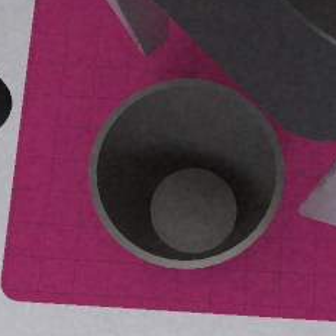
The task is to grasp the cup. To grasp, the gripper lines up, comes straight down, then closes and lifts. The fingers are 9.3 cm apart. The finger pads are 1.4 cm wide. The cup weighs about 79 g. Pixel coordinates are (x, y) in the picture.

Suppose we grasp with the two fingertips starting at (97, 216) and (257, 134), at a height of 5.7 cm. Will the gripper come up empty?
No.
